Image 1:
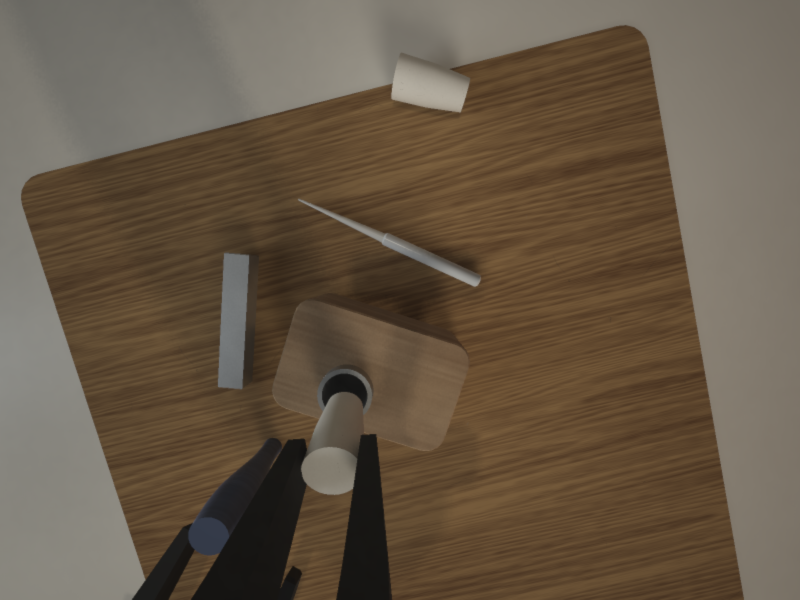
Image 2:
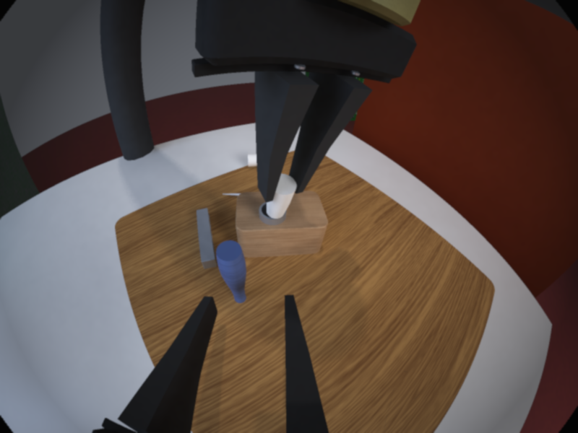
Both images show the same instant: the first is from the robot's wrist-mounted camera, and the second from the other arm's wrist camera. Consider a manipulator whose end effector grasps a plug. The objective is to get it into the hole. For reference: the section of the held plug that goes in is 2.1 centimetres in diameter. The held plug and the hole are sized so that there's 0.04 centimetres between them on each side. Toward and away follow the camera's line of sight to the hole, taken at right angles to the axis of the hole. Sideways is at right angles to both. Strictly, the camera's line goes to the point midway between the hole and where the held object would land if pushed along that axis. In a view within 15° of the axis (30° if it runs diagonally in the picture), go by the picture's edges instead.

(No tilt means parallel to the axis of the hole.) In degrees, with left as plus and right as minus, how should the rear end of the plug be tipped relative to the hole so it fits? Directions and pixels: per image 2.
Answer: +7°
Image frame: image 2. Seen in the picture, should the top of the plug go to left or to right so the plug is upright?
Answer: left
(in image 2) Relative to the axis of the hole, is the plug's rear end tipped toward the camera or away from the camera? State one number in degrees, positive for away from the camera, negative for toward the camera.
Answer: -12
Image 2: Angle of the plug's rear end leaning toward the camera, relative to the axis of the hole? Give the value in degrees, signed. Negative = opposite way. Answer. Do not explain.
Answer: 12
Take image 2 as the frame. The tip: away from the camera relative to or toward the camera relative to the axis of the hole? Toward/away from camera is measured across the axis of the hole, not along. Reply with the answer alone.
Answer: Toward
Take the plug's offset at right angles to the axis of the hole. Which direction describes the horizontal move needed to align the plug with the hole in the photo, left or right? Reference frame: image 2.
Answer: Left
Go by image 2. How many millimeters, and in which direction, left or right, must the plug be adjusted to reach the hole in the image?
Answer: 2.4 mm, left
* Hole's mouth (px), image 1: (344, 395)
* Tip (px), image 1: (345, 407)
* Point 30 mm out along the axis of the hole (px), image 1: (332, 423)
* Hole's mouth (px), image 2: (272, 209)
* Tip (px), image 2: (275, 211)
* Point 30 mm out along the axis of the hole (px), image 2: (273, 184)
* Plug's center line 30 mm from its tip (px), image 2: (280, 190)
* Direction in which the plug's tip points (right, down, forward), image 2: [-0.19, 0.53, 0.83]
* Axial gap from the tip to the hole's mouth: 2.2 mm
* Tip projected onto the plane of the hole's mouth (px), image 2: (275, 212)
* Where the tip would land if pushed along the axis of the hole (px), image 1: (345, 405)
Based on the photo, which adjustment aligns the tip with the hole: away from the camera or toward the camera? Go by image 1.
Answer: Toward
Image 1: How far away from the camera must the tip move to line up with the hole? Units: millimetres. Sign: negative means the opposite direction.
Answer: -4.2
